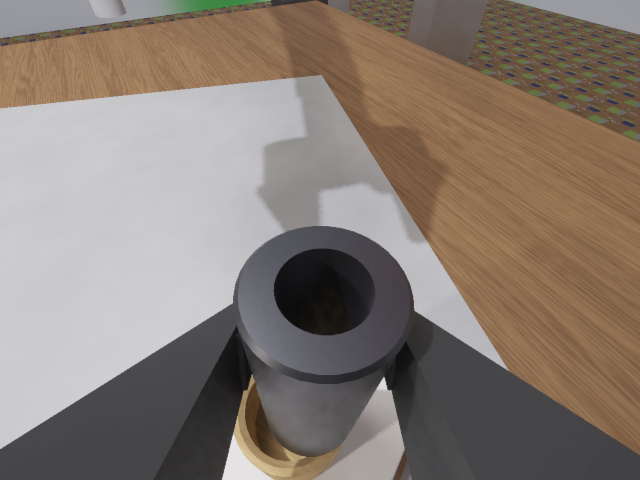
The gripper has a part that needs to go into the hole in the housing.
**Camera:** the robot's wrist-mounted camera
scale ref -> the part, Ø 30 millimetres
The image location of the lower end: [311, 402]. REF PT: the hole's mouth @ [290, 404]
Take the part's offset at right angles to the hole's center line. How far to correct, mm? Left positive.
6.8 mm

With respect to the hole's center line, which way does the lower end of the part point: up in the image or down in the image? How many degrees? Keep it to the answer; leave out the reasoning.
0.2 degrees down

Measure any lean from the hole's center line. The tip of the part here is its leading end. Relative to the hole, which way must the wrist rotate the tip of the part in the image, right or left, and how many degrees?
Right, 3.0 degrees

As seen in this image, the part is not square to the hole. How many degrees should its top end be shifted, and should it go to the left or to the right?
3.0 degrees, to the left

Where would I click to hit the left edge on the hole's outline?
[244, 404]

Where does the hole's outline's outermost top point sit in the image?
[293, 357]

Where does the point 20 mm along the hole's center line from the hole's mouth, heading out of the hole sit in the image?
[285, 385]

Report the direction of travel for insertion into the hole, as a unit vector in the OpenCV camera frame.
[0.00, 0.66, 0.75]

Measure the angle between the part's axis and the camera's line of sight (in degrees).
14.2

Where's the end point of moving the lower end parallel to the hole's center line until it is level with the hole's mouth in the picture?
[311, 403]

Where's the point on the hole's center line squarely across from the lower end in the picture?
[290, 403]

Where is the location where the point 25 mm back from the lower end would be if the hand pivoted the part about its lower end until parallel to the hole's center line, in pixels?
[309, 377]
